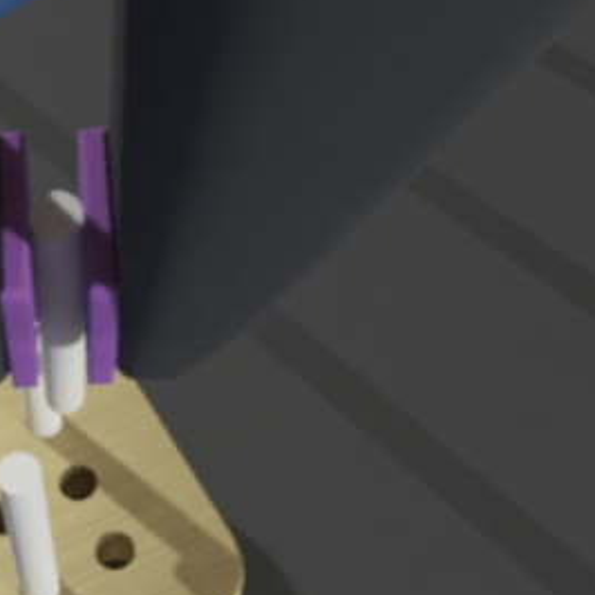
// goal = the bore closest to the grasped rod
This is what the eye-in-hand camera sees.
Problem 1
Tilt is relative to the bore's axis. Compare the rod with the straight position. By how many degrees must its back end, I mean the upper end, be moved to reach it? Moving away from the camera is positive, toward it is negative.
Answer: +12°

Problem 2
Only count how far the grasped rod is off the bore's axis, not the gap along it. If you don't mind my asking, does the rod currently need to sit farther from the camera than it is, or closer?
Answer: closer

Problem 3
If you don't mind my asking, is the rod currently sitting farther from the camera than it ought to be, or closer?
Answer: farther

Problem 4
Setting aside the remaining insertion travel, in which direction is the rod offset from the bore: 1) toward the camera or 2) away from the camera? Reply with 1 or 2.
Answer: 2
